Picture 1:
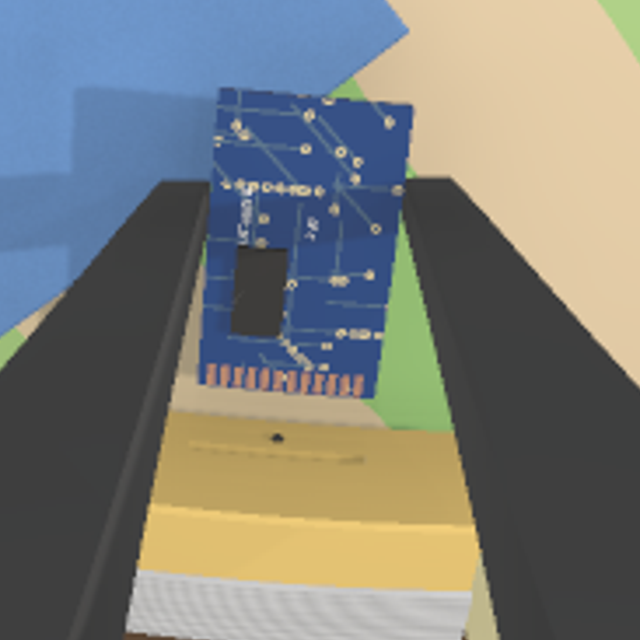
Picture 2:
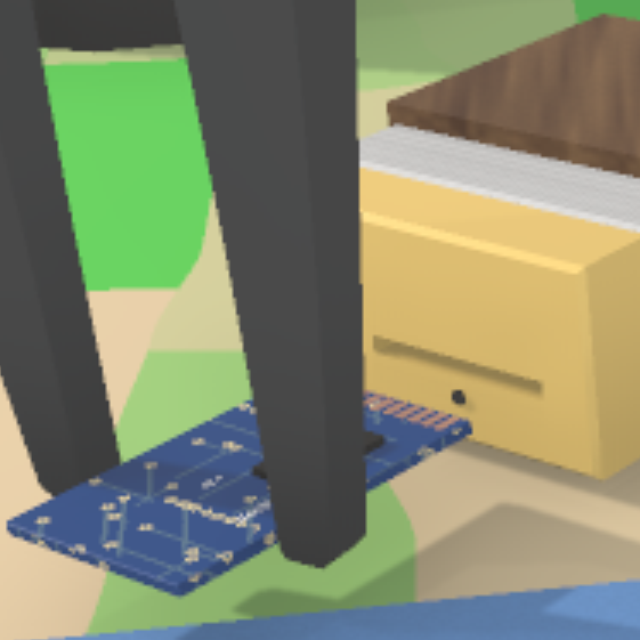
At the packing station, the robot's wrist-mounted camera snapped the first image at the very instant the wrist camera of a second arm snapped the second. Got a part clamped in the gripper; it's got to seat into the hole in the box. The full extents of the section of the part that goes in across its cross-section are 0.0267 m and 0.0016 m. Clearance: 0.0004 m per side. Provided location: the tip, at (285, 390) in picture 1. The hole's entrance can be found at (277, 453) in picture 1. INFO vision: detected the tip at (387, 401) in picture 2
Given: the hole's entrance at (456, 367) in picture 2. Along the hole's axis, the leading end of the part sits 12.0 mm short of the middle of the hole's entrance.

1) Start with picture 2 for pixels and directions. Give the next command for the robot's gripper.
It's lined up and straight, so guide it straight in.
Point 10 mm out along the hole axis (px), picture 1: (282, 401)
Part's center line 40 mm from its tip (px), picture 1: (312, 141)
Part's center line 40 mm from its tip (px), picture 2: (135, 535)
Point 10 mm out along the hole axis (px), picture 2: (400, 396)
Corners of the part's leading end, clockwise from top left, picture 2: (305, 371), (471, 420), (473, 432), (307, 383)
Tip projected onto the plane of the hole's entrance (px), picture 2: (454, 365)
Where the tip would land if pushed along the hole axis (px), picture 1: (279, 454)
